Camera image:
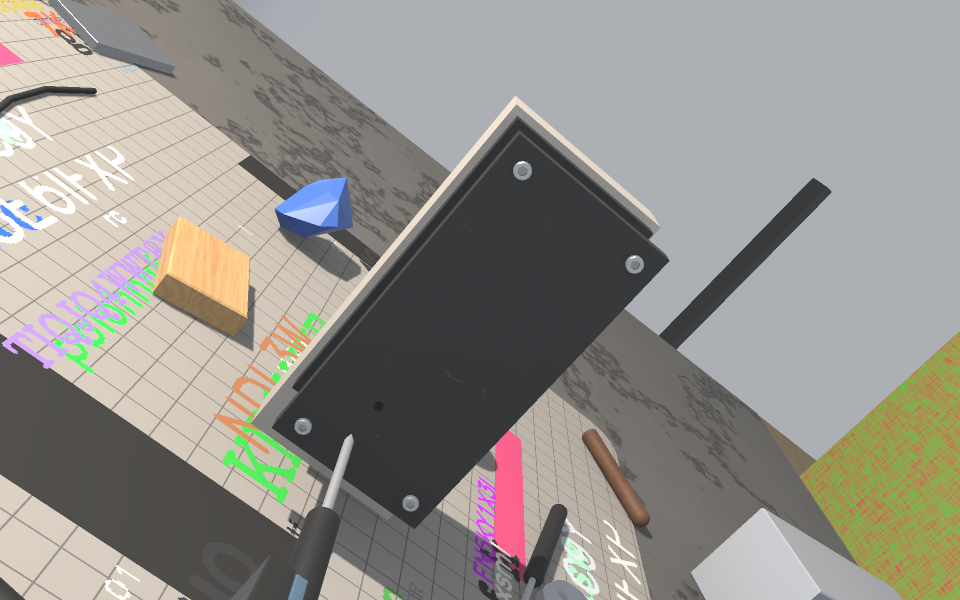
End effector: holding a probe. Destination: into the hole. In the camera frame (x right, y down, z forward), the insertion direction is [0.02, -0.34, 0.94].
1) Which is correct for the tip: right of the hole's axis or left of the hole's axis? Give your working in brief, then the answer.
Tip at (351, 434), hole at (378, 406)
Gap along the axis ≈ 15.8 mm
Pushed straight in, it lands at (361, 402)
Its miss has a component of 17.0 px left
Scale that way ≈ 4.26 px/mm
Offset = 17.0 / 4.26 = 4.0 mm
=> Left
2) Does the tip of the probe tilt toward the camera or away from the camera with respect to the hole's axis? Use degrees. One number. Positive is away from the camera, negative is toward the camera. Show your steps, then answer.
If it were straight, the probe would be seen about 30° from end-on
It's seen about 30° from end-on
Its tail end leans 30 - 30 = 0°
=> 0
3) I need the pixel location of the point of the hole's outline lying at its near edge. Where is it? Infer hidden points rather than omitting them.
(379, 401)
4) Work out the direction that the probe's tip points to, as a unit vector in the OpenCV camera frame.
[0.02, -0.34, 0.94]
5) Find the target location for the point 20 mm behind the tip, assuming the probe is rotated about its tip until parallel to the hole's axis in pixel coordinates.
(335, 483)
